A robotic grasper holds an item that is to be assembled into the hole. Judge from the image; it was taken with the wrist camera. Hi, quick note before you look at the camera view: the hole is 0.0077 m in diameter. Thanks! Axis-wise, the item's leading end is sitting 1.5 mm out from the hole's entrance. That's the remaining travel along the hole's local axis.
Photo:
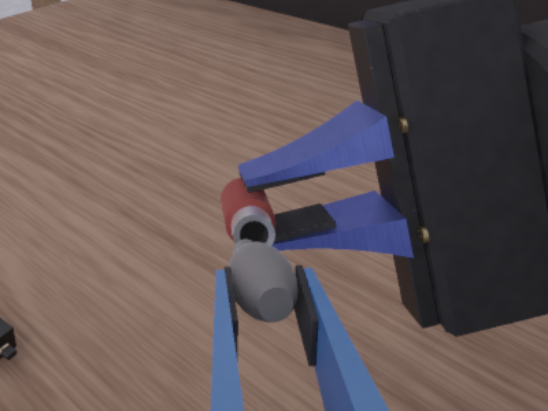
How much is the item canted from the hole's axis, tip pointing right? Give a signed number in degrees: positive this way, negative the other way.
-7
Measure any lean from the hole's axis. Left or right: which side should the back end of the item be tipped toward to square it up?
Left
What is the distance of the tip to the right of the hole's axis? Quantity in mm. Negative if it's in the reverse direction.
-3.6
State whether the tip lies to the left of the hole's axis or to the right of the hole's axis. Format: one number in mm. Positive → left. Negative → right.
3.6
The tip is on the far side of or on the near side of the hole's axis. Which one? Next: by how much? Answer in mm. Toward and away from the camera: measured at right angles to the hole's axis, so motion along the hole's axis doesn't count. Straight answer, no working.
far side, 2.9 mm
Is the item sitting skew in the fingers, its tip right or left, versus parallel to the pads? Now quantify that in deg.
left, 7 degrees
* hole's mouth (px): (254, 235)
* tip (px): (244, 250)
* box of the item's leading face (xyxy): [232, 238, 256, 262]
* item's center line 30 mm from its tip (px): (274, 301)
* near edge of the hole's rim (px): (250, 222)
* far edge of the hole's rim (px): (257, 247)
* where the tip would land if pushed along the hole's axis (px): (244, 248)
